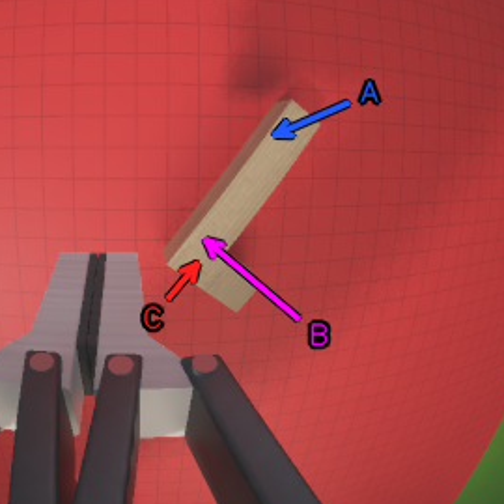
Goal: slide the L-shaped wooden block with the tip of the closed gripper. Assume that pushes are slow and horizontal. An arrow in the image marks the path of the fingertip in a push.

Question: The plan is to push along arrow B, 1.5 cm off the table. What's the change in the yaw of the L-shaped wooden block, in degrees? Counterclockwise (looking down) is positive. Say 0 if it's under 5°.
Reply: -33
